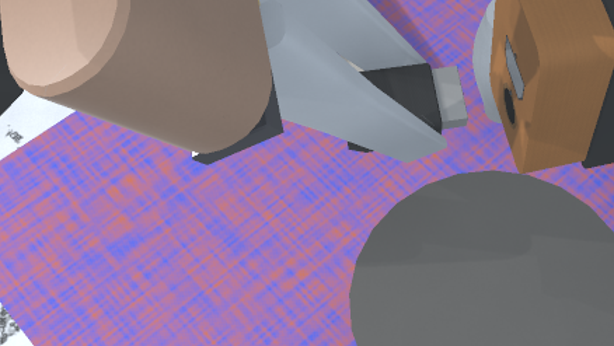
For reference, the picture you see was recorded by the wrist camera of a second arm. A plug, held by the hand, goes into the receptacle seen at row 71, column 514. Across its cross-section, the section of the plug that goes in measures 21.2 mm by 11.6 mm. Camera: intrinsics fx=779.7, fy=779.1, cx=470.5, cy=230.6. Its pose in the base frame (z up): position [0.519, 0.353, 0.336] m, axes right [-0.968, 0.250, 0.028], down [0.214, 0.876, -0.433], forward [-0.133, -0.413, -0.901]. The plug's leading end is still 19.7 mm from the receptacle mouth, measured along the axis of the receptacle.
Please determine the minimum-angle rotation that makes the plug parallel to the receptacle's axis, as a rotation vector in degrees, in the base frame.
[0, 2, 3]

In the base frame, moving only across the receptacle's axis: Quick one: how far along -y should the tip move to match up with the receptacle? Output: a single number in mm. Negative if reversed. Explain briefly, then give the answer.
Move down in the image ≈ -6.1 mm, along [0.00, 0.82, -0.57]
Move farther from the camera ≈ -7.4 mm, along [0.00, -0.57, -0.82]
y: -6.1 × 0.82 + -7.4 × -0.57 = -0.8 mm
=> 0.8

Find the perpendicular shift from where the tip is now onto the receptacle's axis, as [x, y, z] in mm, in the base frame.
[0.0, -0.8, 9.6]

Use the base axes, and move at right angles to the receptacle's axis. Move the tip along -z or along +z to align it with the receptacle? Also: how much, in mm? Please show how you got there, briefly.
Move down in the image ≈ -6.1 mm, along [0.00, 0.82, -0.57]
Move farther from the camera ≈ -7.4 mm, along [0.00, -0.57, -0.82]
z: -6.1 × -0.57 + -7.4 × -0.82 = 9.5 mm
=> +z, 9.5 mm

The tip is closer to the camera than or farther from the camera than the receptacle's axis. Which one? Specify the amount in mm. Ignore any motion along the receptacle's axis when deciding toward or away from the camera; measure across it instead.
Can't tell exactly from this view: probably between 1.0 mm farther and 11.0 mm farther. I'd look again from closer, or from another side.

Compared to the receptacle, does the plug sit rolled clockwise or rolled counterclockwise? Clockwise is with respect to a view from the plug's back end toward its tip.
Clockwise

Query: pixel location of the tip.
(461, 98)

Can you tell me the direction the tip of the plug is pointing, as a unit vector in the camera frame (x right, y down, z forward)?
[0.98, -0.16, 0.15]

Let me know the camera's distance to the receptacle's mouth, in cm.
29.0 cm

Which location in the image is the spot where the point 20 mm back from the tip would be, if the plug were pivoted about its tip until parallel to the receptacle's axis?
(408, 109)

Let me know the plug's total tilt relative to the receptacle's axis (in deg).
3 degrees
